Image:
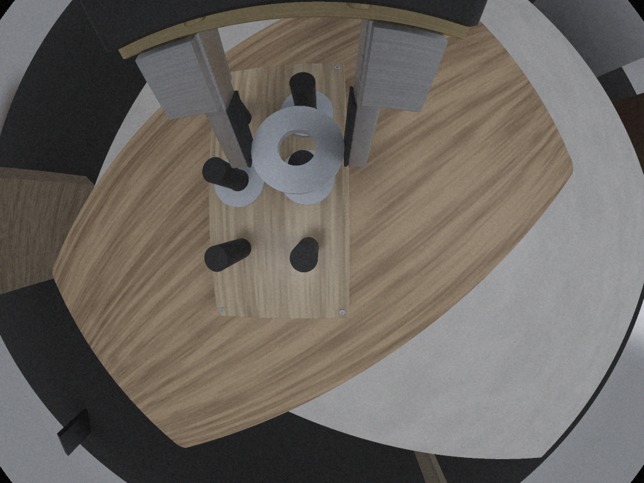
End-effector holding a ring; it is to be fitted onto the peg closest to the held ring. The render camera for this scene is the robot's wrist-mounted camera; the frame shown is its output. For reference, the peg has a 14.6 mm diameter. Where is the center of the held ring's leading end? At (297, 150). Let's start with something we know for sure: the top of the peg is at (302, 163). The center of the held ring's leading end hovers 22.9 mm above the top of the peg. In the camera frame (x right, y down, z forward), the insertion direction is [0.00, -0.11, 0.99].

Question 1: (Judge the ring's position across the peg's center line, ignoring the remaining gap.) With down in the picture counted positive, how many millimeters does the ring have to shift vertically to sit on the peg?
0.8 mm
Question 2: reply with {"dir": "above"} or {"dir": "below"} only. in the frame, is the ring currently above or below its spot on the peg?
{"dir": "above"}
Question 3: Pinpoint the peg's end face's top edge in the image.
(302, 150)
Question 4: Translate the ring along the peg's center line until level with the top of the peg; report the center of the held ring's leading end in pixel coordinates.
(302, 162)
